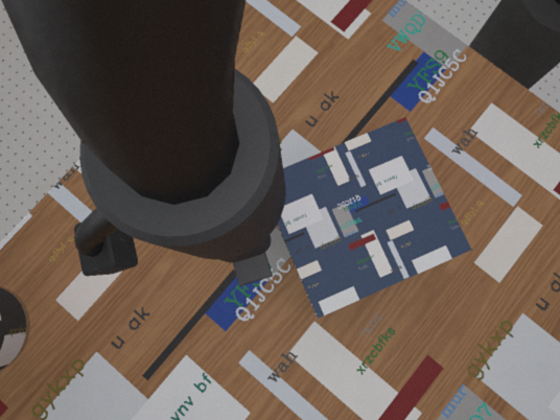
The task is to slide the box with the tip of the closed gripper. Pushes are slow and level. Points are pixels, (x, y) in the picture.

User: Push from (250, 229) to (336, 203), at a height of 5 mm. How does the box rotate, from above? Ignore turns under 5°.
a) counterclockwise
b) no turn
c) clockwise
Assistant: c
